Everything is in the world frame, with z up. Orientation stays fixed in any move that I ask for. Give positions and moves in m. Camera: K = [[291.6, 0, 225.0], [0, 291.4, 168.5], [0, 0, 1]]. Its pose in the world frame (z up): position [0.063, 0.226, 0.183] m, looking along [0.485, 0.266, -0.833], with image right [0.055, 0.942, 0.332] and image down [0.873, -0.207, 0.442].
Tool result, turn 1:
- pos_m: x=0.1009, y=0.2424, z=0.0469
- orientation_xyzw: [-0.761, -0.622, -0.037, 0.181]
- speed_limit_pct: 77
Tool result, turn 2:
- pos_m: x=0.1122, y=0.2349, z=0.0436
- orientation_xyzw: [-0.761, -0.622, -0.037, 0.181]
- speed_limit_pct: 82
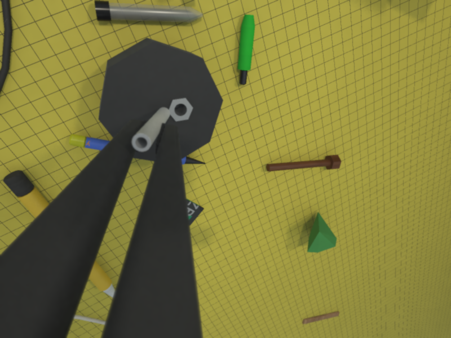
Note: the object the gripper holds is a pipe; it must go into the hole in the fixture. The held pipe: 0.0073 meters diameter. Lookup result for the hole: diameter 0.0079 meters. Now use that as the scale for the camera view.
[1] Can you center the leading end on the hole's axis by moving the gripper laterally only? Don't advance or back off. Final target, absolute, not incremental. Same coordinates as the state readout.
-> x=0.1126, y=0.2458, z=0.0436

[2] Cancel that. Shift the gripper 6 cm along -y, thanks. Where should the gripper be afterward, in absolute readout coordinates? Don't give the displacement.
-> x=0.1122, y=0.1749, z=0.0436

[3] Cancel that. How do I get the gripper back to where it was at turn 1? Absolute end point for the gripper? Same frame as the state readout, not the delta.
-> x=0.1009, y=0.2424, z=0.0469
